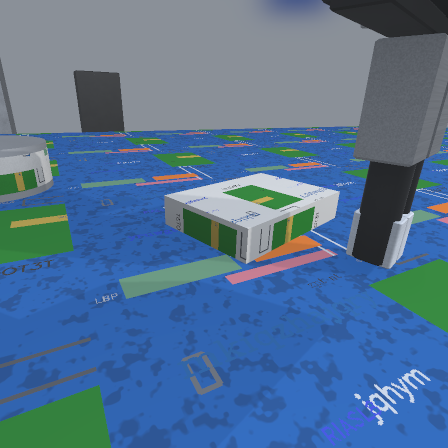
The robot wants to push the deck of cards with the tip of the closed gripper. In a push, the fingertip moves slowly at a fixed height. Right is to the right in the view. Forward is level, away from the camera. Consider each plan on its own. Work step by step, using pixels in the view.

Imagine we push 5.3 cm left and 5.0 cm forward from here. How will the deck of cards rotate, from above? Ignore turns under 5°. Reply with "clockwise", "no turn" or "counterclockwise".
Center of mass: (255, 207)
Path: (373, 254) to (255, 214)
Looking along the push, its line passes 0.1 cm left of the center of mass.
That leaves almost no lever to turn it.
Answer: no turn

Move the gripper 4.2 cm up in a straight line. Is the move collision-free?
Path of the gripper's tip: (373, 254) to (395, 167)
Height above the table: 0.5 cm to 4.7 cm
Nothing is in the way.
Answer: Yes
